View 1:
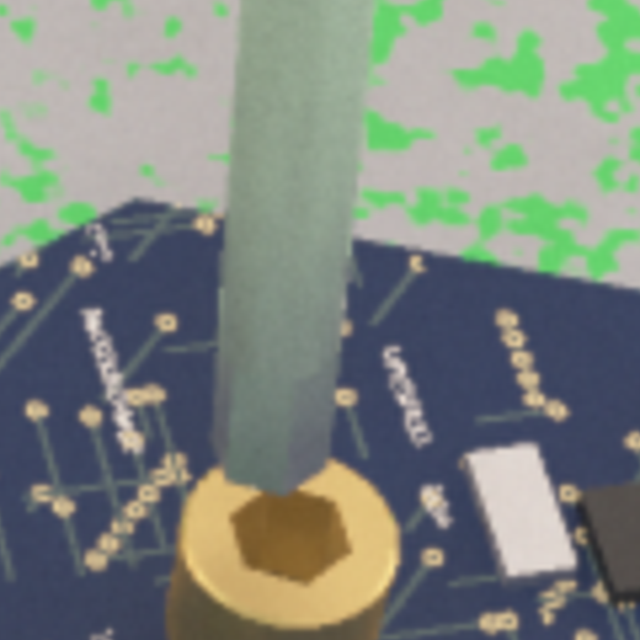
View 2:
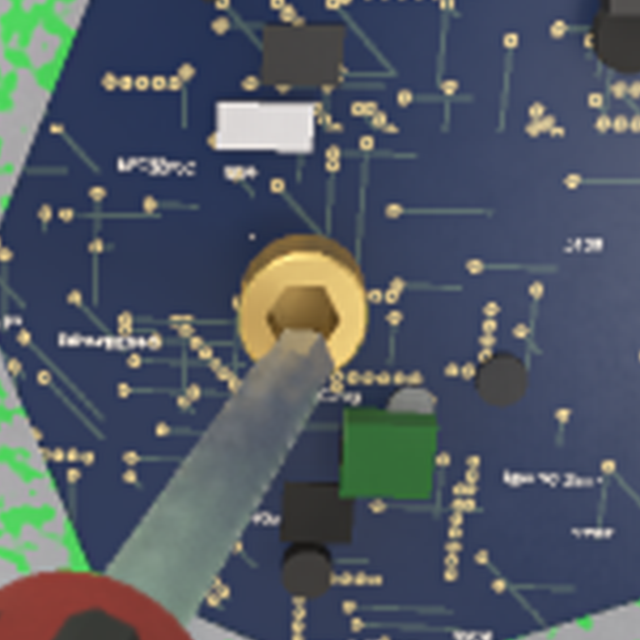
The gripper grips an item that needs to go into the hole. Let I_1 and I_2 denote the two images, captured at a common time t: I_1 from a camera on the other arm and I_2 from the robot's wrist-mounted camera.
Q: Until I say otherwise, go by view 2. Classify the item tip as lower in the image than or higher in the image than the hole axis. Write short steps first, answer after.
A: Leading end at [301, 360], hole at [303, 319]
Gap along the axis ≈ 8.1 mm
Pushed straight in, it lands at [300, 340]
Its miss has a component of 21.7 px toward the bottom of the picture
Scale that way ≈ 8.91 px/mm
Offset = 21.7 / 8.91 = 2.4 mm
Answer: Lower
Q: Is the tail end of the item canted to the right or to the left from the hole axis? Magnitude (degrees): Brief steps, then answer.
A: Leading end at [301, 360]
50 mm back along its center line: [199, 517]
If it were straight, that would be at [306, 518]
The difference has a component of 106.6 px to the left
At about 11.67 px/mm, that's 106.6 / 11.67 = 9.1 mm
Its tail end leans asin(9.1 / 50) = 10° that way, so its leading end points to the right
Answer: 10° left
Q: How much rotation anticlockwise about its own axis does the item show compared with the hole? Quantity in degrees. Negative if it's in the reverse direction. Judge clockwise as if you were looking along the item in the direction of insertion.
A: -1
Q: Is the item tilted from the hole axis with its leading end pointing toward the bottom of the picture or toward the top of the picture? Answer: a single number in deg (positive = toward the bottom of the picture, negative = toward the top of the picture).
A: -1
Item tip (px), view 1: [269, 460]
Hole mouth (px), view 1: [290, 533]
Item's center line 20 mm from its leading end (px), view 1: [290, 210]
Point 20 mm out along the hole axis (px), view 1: [331, 337]
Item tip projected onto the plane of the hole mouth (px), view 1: [254, 537]
